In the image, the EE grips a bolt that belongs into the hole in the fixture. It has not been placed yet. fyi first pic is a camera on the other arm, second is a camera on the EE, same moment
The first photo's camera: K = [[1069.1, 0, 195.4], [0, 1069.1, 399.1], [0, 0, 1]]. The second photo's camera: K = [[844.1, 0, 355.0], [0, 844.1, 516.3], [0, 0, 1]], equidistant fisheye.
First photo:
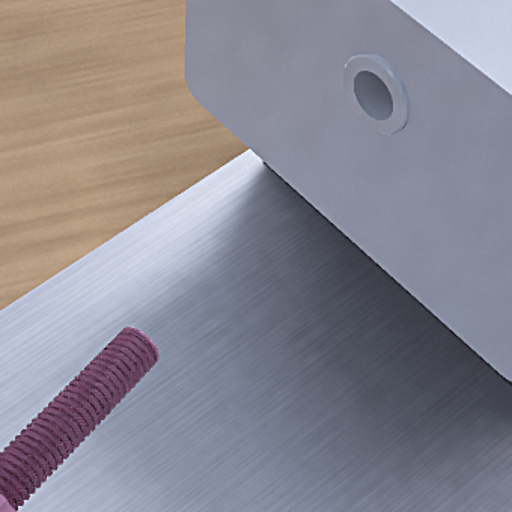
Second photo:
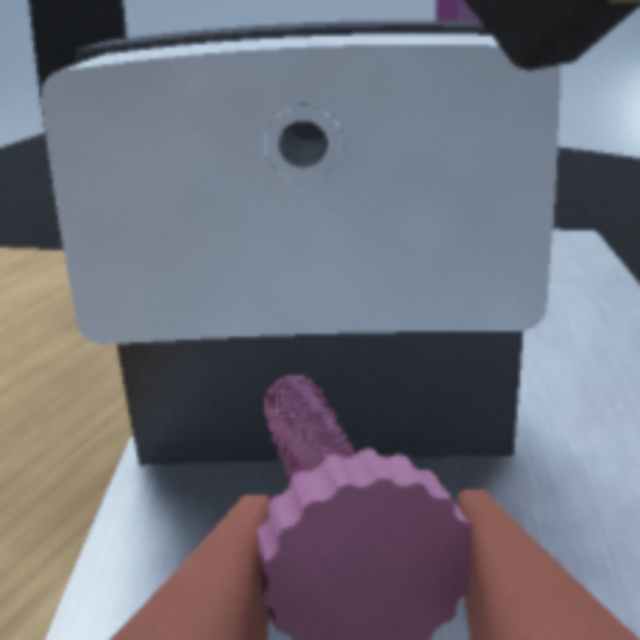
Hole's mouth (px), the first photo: (373, 96)
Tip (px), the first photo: (141, 344)
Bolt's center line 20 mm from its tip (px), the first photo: (78, 409)
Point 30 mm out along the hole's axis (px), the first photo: (258, 174)
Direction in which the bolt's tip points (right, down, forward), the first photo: [0.58, -0.65, 0.48]
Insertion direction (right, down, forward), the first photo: [0.76, -0.57, 0.32]
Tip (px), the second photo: (292, 402)
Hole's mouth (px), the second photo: (303, 144)
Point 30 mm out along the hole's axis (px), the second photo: (294, 174)
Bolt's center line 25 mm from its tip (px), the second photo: (321, 466)
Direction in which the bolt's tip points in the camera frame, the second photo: [-0.22, -0.47, 0.85]
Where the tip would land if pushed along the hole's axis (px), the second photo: (308, 280)
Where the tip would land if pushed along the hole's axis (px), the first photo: (347, 196)

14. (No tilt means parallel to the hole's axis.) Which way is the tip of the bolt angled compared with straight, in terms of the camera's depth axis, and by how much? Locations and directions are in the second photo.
Away from the camera, 9.4°

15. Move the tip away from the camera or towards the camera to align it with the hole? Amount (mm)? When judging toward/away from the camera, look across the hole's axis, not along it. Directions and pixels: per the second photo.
30.6 mm towards

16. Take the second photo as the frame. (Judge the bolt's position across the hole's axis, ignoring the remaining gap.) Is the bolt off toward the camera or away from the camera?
away from the camera

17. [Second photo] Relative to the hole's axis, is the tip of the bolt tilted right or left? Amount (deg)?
11.1 deg left

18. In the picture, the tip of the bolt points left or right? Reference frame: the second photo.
left

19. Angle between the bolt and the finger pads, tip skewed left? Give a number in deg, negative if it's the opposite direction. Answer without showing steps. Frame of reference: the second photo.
12.9

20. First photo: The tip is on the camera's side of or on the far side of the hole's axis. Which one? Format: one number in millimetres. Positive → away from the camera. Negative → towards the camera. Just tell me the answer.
28.1

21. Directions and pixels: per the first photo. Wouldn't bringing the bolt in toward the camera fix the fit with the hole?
Yes
